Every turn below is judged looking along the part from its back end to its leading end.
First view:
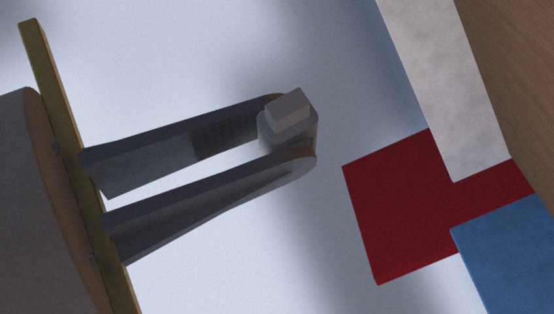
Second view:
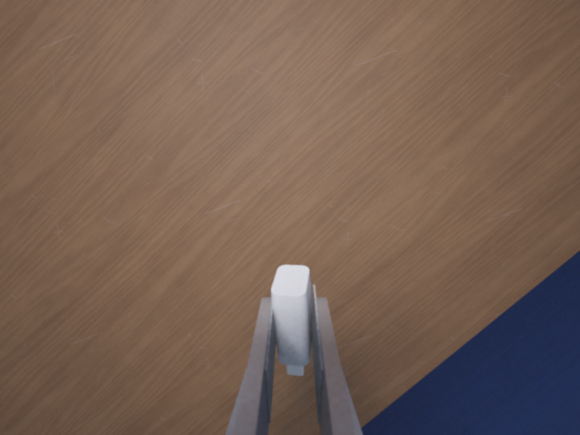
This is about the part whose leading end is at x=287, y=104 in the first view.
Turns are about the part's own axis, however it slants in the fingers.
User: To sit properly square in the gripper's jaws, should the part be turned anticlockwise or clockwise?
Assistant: anticlockwise
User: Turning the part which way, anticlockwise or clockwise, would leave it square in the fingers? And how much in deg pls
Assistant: 8° anticlockwise
